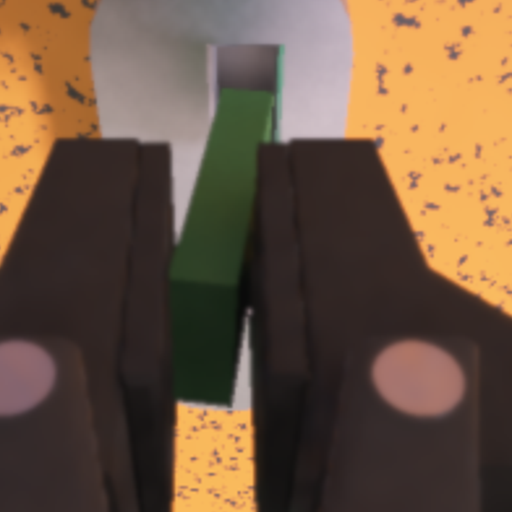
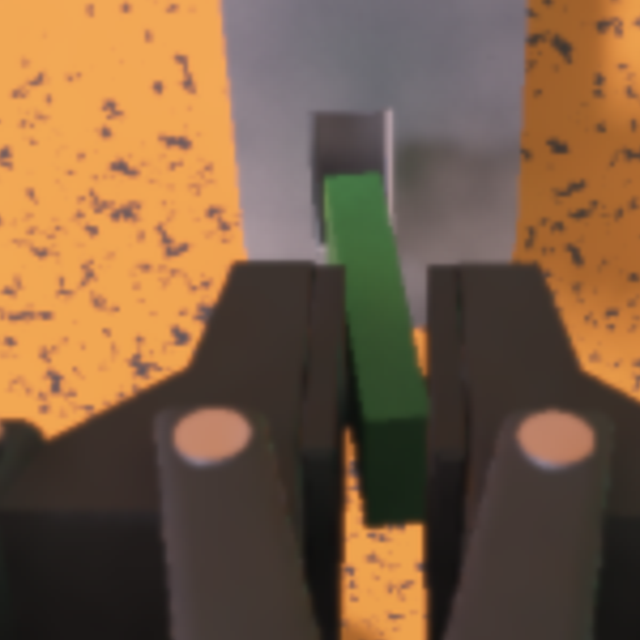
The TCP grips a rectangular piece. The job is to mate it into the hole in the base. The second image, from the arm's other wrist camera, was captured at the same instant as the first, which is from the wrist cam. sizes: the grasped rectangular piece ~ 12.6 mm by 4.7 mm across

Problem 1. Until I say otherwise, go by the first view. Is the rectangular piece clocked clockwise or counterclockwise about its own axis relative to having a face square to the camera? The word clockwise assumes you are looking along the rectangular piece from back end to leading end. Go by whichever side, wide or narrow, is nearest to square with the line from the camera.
counterclockwise
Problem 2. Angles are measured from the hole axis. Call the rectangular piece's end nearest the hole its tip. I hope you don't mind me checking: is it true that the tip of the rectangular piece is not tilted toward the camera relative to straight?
Yes
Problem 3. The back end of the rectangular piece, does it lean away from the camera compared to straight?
No
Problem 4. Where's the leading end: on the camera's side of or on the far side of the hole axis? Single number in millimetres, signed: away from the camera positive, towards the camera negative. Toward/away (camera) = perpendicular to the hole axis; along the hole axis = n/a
0
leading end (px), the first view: [245, 148]
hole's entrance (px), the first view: [245, 109]
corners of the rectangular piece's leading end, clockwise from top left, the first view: [221, 88], [273, 92], [266, 203], [220, 199]
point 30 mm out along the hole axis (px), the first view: [245, 334]
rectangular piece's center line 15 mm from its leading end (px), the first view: [224, 242]
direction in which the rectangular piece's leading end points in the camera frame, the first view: [0.14, -0.64, 0.76]
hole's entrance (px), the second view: [352, 183]
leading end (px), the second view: [352, 231]
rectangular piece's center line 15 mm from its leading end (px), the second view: [374, 353]
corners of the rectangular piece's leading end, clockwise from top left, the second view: [324, 176], [380, 172], [378, 281], [326, 285]
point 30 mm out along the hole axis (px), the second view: [352, 403]
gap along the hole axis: 7 mm
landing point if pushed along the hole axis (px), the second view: [352, 187]
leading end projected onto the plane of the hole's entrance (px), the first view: [245, 106]
